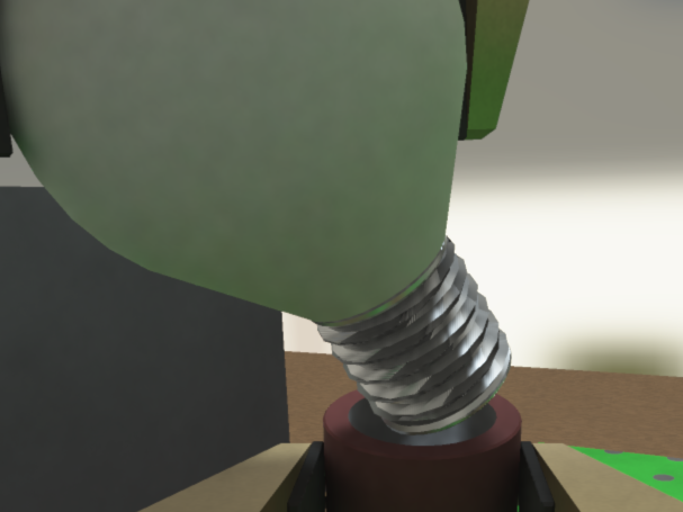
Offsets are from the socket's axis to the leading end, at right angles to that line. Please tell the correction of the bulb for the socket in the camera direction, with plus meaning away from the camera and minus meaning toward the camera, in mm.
+4.5 mm

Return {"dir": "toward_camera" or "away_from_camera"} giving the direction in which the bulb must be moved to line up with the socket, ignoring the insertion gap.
{"dir": "away_from_camera"}

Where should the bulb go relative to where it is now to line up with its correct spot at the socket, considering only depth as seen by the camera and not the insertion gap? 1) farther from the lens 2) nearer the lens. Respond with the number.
1

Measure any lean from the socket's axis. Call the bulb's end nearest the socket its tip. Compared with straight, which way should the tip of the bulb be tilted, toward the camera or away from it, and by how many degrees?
Toward the camera, 18.1°

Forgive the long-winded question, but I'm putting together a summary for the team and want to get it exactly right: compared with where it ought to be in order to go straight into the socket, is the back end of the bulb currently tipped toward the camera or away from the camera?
Toward

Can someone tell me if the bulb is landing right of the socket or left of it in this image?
It's landing right of it.

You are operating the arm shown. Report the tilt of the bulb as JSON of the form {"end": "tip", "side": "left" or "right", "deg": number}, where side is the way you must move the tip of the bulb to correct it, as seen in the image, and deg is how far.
{"end": "tip", "side": "left", "deg": 27.6}

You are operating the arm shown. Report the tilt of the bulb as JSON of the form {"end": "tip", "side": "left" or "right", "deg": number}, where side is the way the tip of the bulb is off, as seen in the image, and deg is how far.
{"end": "tip", "side": "right", "deg": 27.6}

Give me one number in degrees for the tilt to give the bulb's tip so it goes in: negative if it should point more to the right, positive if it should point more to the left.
+27.6°
